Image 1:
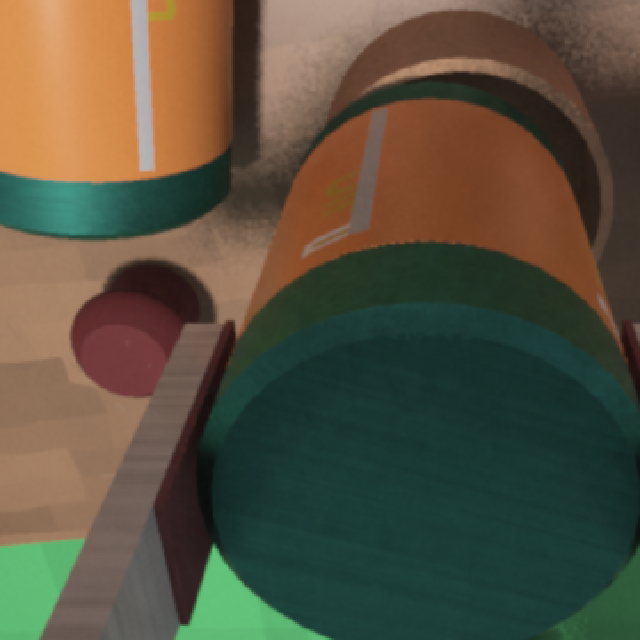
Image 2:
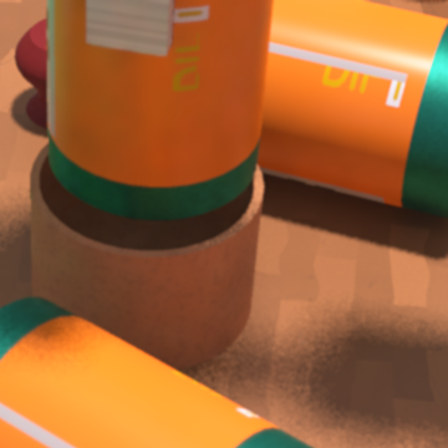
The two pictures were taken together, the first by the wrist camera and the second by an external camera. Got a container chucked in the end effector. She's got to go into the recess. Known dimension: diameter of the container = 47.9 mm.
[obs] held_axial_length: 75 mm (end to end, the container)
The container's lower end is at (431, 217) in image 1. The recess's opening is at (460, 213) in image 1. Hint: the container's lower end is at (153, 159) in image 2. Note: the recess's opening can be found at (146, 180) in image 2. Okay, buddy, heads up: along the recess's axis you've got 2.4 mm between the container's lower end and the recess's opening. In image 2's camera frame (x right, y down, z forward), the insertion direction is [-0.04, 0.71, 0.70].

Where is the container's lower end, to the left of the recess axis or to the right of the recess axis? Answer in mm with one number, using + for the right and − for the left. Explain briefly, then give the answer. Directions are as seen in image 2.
Leading end at (153, 159), recess at (146, 180)
Gap along the axis ≈ 2.4 mm
Pushed straight in, it lands at (152, 168)
Its miss has a component of 5.2 px to the right
Scale that way ≈ 4.37 px/mm
Offset = 5.2 / 4.37 = 1.2 mm
Answer: +1.2

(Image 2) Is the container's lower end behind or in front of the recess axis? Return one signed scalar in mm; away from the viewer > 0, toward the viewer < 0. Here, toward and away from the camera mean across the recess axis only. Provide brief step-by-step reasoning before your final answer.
Image 2: leading end at (153, 159), recess at (146, 180)
Image 1: leading end at (431, 217), recess at (460, 213)
Let g be the gap along the axis, d the offset away from image 2's camera, and s the offset to the right in image 2
s ≈ 1.2 mm
In image 2 it looks 4.8 mm out along the axis: 0.79 g + 0.62 d = 4.8
In image 1 it looks -4.9 mm across the axis (right is positive): -0.99 d - 0.14 s = -4.9
Solving: g = 2.3 mm, d = 4.8 mm
Answer: +4.8
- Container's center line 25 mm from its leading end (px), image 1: (430, 286)
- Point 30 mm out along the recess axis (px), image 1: (463, 296)
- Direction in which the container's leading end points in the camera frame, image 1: [0.00, -0.54, 0.84]
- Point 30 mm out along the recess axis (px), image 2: (151, 70)
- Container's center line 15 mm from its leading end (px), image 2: (155, 106)
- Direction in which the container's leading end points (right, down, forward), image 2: [-0.04, 0.71, 0.70]
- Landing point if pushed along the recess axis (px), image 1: (432, 212)
